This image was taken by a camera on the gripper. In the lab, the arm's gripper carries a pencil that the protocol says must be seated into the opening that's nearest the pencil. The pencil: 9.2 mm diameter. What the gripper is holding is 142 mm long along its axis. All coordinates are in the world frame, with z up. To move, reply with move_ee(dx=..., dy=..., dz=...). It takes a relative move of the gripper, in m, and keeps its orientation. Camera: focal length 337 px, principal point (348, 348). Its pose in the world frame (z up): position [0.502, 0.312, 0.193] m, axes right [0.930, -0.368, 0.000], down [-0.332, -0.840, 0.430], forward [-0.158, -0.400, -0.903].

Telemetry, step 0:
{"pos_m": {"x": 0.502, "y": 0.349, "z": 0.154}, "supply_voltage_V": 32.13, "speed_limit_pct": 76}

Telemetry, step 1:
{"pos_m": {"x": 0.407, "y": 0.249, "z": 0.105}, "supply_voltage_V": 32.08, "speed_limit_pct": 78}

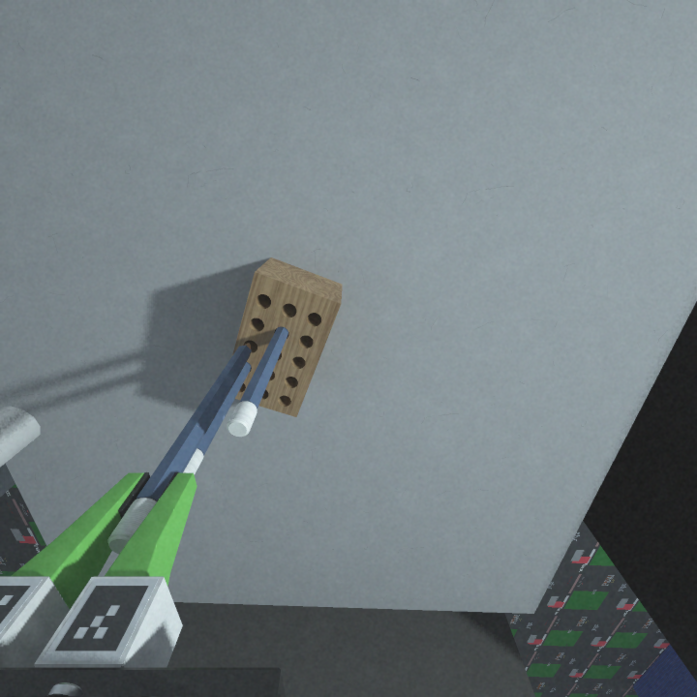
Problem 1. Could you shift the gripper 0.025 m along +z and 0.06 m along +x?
move_ee(dx=0.060, dy=0.000, dz=0.025)
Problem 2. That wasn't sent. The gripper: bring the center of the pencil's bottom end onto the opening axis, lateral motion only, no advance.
move_ee(dx=-0.001, dy=-0.003, dz=0.000)
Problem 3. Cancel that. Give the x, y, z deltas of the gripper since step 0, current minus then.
{"x": -0.095, "y": -0.100, "z": -0.049}
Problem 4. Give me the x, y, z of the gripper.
{"x": 0.407, "y": 0.249, "z": 0.105}
